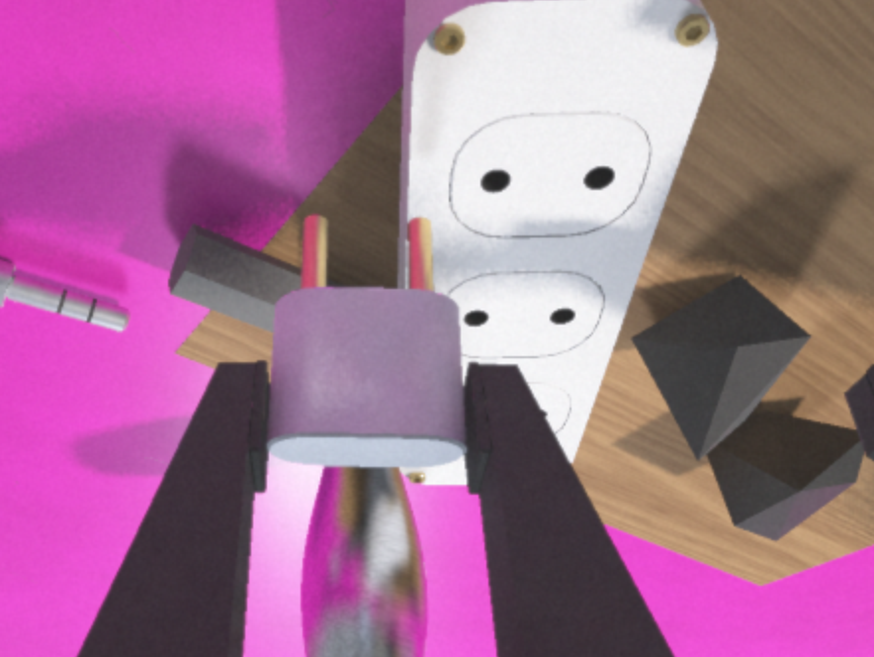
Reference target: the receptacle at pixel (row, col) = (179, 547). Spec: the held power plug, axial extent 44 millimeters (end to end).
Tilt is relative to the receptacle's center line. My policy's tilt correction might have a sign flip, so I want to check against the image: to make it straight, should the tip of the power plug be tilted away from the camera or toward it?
The tip should be tilted away from the camera.

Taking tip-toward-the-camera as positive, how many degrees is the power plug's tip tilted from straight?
14 degrees

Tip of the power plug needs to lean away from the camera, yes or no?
Yes

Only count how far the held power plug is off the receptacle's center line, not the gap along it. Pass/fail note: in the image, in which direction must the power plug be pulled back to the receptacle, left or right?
Right

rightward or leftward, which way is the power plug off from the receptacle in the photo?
leftward

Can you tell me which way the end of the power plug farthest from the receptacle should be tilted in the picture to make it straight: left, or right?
Right

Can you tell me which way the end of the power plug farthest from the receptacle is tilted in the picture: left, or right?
Left

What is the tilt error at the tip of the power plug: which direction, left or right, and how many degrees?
Right, 4°

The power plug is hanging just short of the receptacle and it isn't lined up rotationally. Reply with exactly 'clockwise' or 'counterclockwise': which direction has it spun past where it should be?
clockwise

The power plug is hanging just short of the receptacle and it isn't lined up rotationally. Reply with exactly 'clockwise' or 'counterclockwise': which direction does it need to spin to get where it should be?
counterclockwise
